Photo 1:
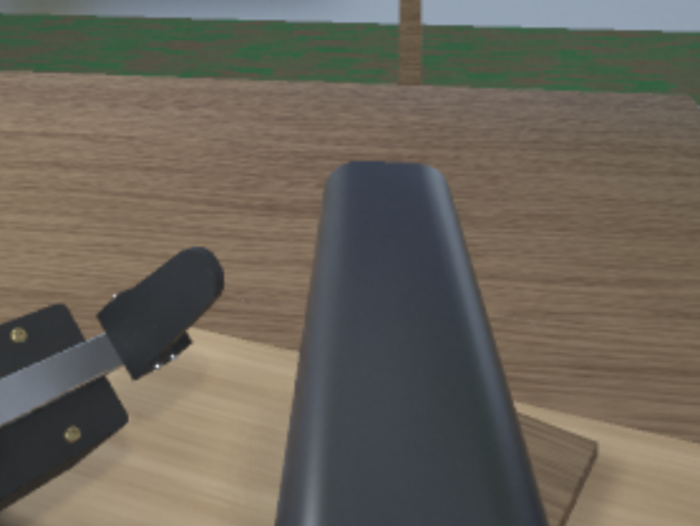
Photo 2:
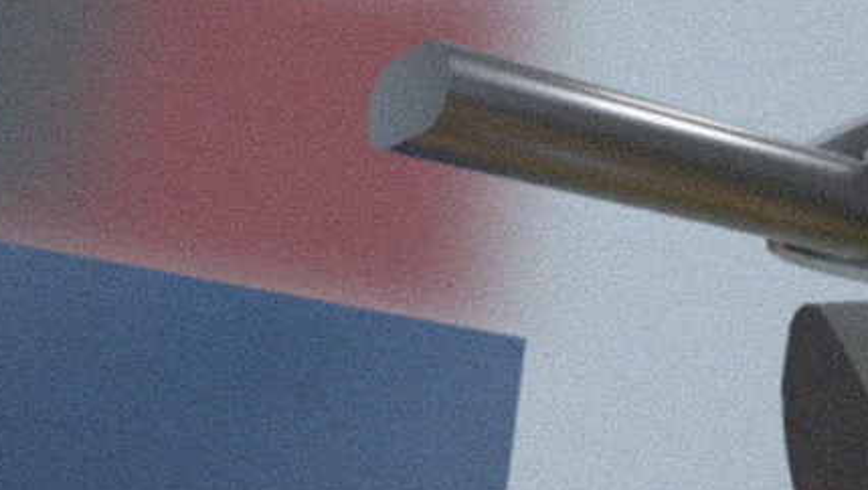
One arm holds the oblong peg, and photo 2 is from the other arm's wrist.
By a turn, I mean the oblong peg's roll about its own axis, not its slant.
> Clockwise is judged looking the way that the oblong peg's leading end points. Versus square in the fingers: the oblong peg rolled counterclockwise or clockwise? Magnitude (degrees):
clockwise, 5°
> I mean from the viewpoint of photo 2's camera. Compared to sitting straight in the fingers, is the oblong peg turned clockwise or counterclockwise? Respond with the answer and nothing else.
counterclockwise
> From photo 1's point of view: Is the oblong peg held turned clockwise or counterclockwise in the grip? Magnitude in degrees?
clockwise, 5°
